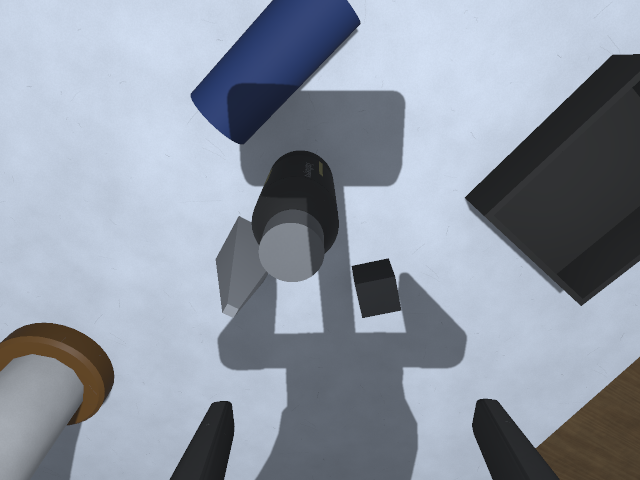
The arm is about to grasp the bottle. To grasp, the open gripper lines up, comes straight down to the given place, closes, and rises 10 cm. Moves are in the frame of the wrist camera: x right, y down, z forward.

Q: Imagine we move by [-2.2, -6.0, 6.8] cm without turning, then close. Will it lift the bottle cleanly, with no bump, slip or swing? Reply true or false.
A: true

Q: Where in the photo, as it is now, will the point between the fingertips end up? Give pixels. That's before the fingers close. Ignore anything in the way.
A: [292, 222]

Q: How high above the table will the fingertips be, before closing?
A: 9.1 cm

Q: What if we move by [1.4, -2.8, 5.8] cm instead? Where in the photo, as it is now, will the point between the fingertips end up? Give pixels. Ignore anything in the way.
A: [374, 294]

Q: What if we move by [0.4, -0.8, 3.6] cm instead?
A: [356, 354]
